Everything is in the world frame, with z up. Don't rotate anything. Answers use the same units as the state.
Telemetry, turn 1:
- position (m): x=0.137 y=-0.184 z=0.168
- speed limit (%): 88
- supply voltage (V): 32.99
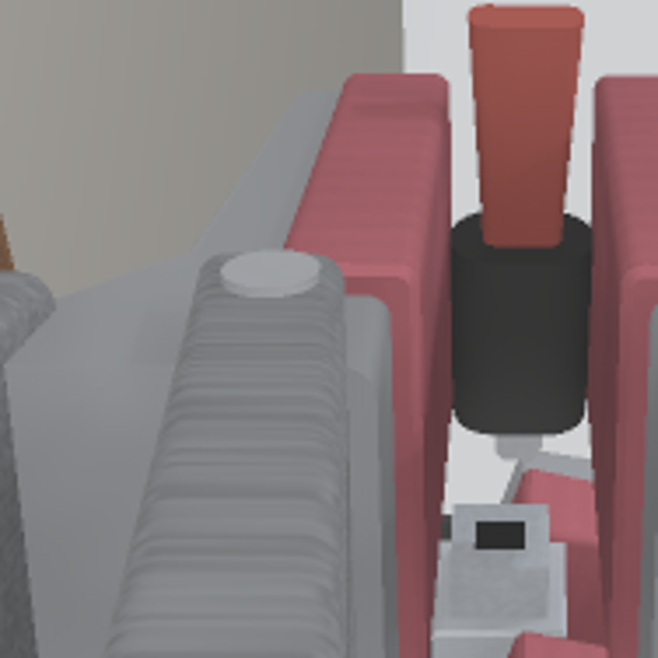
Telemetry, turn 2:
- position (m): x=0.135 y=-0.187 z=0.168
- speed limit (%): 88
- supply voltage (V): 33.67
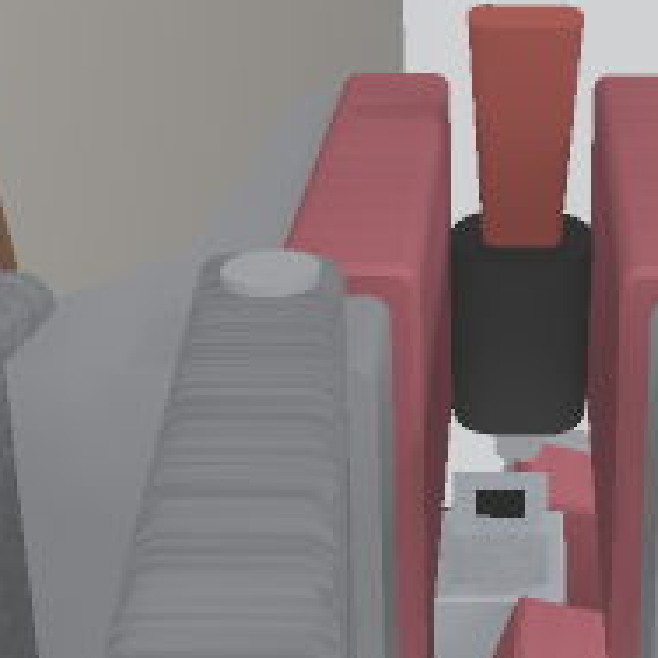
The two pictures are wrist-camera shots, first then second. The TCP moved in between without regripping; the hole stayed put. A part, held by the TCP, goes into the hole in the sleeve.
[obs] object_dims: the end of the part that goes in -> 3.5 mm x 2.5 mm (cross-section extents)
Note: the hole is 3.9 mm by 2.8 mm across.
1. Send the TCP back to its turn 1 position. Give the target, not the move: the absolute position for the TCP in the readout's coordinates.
x=0.137 y=-0.184 z=0.168
